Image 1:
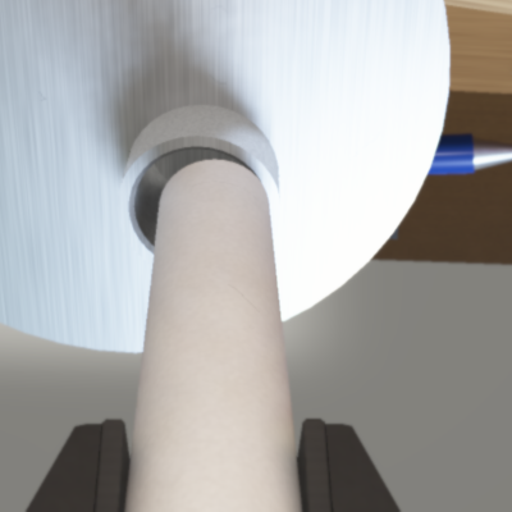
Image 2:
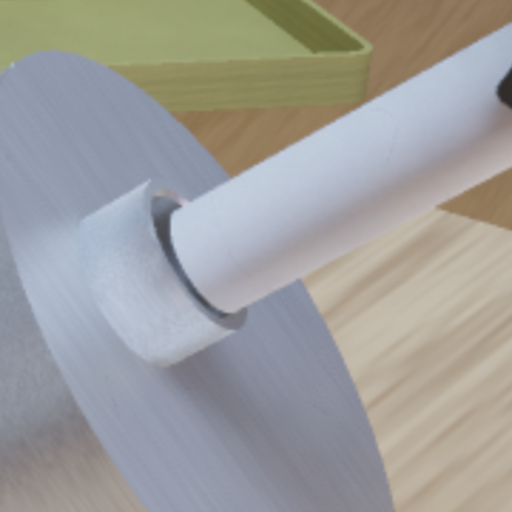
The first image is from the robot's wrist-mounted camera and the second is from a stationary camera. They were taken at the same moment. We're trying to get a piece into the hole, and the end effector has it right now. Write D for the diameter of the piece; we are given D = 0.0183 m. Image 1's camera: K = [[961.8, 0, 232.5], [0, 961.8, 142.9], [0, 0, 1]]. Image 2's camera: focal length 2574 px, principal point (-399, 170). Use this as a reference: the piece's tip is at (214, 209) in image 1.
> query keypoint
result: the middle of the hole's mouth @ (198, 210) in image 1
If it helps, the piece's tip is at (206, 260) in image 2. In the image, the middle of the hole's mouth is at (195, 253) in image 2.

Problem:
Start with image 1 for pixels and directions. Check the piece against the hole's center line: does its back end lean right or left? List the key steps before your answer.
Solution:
Tip at (214, 209)
50 mm back along its center line: (213, 412)
If it were straight, that would be at (196, 413)
The difference has a component of 17.2 px right
At about 8.5 px/mm, that's 17.2 / 8.5 = 2.0 mm
Its back end leans asin(2.0 / 50) = 2° that way, so its tip points left
So: right
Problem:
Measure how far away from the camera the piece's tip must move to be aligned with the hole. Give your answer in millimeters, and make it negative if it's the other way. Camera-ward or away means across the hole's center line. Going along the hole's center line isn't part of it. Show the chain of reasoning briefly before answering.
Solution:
Image 1: tip at (214, 209), hole at (198, 210)
Image 2: tip at (206, 260), hole at (195, 253)
Let g be the gap along the axis, d the offset away from image 1's camera, and s the offset to the right in image 1
s ≈ 2.6 mm
In image 1 it looks -0.4 mm out along the axis: 0.48 g + 0.88 d - 0.01 s = -0.4
In image 2 it looks 0.8 mm out along the axis: 0.93 g - 0.05 d - 0.36 s = 0.8
Solving: g = 1.8 mm, d = -1.4 mm
So: 1.4
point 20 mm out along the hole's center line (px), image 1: (191, 275)
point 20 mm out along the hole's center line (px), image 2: (302, 193)
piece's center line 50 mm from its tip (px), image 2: (485, 109)
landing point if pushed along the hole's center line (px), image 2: (196, 265)
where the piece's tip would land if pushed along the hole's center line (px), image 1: (215, 204)
